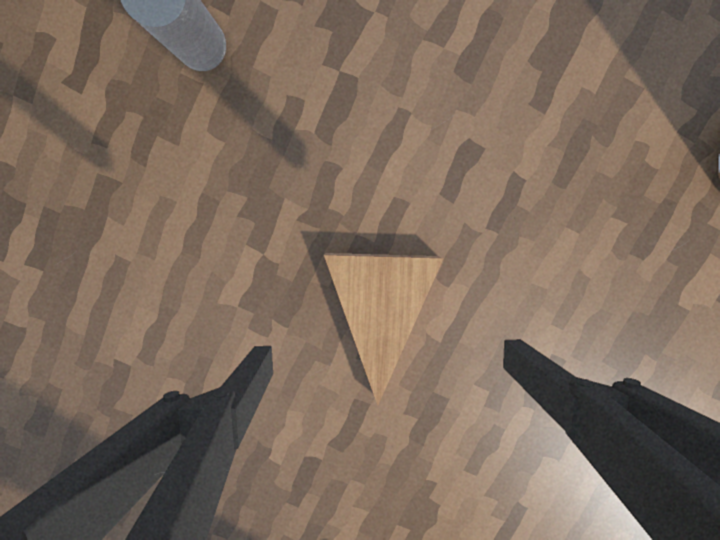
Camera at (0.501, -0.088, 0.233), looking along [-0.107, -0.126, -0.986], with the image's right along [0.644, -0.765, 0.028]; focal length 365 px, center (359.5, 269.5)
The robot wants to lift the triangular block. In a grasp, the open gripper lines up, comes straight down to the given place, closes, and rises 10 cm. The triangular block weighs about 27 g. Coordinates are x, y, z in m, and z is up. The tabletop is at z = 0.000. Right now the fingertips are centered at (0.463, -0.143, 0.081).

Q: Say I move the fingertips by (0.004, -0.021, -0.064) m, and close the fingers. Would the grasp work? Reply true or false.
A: false
